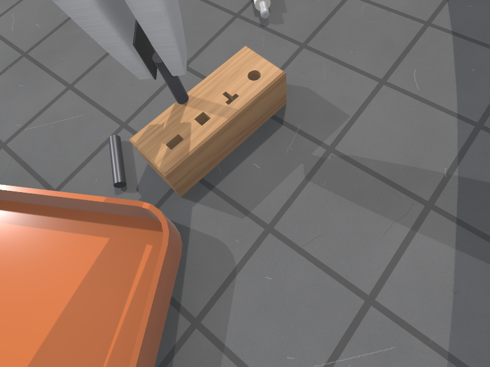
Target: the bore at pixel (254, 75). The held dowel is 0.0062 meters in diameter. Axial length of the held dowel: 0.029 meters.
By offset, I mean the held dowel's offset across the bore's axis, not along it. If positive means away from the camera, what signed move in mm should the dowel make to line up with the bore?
+2.3 mm
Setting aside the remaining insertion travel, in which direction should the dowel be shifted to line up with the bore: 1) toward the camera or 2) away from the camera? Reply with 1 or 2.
2
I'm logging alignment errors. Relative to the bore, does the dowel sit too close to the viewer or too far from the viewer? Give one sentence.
It sits too close to the viewer.
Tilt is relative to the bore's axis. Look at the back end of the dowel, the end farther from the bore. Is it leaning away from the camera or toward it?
Toward it
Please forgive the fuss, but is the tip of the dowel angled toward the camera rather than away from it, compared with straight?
No
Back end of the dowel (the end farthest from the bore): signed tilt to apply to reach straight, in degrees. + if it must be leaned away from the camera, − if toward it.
4.8°
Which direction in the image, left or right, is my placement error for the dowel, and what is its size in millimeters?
Left, 36.3 mm
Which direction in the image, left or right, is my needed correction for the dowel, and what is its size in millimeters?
Right, 36.3 mm
